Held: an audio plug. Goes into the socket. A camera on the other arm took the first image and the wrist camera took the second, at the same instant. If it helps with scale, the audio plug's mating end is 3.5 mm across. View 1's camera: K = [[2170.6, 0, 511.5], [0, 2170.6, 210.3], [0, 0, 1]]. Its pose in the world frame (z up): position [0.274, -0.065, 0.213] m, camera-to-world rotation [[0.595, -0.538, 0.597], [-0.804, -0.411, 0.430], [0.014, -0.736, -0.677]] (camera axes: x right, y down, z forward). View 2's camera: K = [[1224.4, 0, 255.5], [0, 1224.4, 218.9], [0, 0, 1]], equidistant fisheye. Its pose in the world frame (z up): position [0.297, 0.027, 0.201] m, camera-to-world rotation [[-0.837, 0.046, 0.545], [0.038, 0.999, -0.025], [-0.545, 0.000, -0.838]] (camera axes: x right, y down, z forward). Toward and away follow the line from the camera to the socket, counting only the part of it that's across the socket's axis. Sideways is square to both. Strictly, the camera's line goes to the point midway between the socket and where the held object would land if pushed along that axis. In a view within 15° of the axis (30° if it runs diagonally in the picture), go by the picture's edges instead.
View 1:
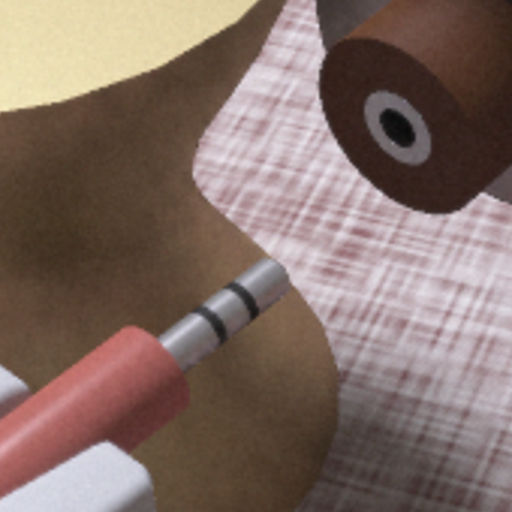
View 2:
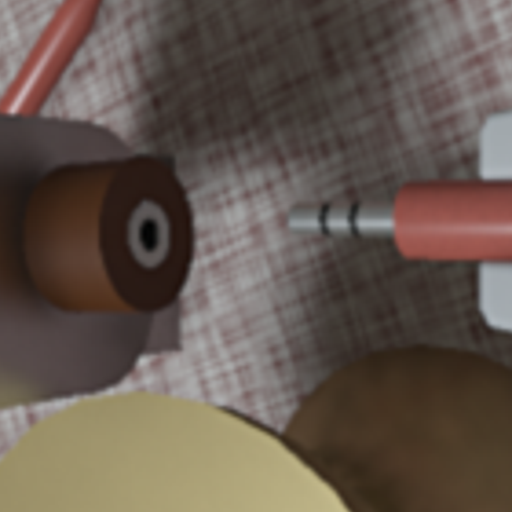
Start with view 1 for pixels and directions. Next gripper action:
Swing the audio plug's tail end 2.2° toward the bottom of the picture, pivoting on its tip. Shift the audio plug 2.9 mm toward the top of the picture and 2.3 mm nearer to the camera. Then guide it straight in.
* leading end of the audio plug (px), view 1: (279, 272)
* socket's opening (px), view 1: (397, 127)
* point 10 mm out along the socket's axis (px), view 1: (321, 190)
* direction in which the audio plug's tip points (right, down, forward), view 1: [0.63, -0.52, 0.58]
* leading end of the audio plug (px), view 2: (293, 219)
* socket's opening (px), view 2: (149, 234)
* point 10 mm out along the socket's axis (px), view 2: (222, 231)
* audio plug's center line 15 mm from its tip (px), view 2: (419, 219)
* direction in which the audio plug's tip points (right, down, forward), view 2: [-0.84, 0.00, 0.55]
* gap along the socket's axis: 16.7 mm
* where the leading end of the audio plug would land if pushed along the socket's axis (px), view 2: (168, 226)
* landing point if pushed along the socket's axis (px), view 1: (407, 164)
